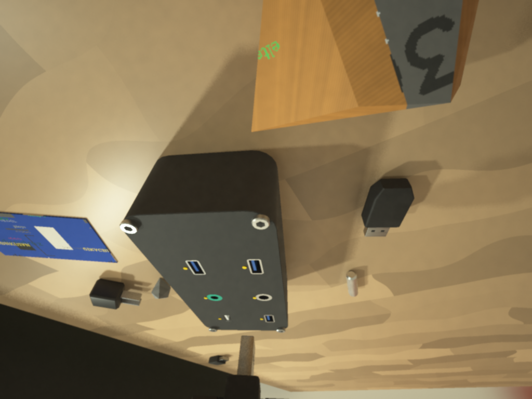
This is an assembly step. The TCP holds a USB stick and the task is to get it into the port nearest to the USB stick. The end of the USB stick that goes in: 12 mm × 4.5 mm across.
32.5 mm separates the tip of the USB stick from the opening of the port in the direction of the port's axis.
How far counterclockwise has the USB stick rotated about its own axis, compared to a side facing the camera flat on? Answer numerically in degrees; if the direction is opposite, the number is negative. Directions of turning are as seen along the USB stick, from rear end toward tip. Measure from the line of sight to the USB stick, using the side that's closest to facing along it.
+5

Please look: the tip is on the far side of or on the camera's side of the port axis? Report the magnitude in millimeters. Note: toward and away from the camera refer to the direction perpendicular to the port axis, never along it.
Camera's side, 5.2 mm

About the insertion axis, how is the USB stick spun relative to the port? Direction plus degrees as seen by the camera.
CW 5°

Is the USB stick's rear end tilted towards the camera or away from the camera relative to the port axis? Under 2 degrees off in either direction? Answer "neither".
Towards

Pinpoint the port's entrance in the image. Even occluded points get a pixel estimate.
[255, 266]

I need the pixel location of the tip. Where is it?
[248, 341]

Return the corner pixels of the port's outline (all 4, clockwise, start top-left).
[248, 260], [259, 259], [262, 273], [252, 273]

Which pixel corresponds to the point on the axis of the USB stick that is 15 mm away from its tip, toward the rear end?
[244, 393]

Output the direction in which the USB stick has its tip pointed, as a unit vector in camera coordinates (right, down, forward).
[0.04, -0.66, 0.75]

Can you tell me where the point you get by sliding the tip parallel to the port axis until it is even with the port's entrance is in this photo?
[254, 261]
